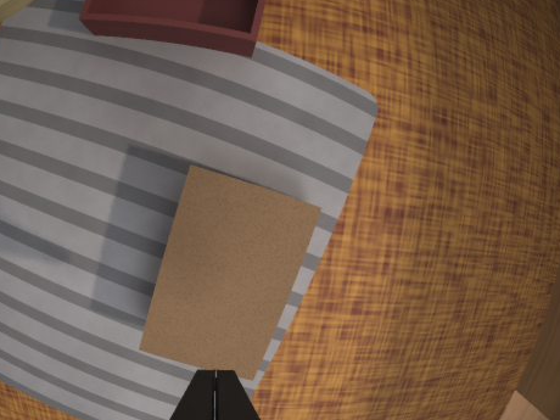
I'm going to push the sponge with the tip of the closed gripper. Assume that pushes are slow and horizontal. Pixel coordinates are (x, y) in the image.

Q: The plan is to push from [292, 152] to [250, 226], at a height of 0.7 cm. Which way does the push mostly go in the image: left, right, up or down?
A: down

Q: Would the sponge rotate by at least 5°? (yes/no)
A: no
